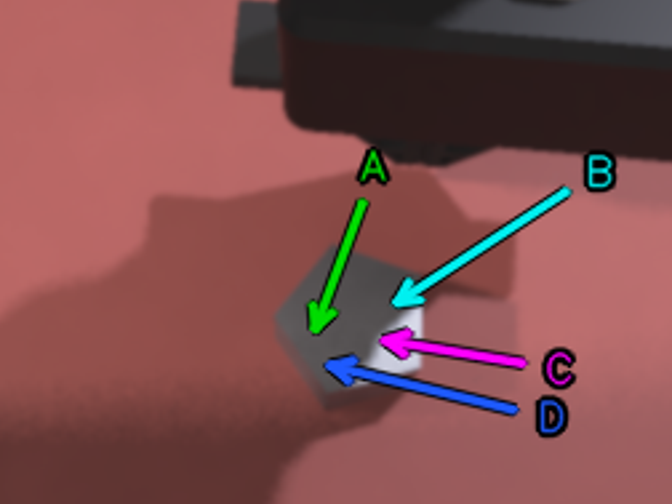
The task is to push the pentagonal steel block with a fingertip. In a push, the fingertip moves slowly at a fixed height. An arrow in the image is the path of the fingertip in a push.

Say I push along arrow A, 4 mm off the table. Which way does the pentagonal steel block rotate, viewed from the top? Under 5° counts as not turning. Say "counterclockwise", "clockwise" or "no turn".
counterclockwise
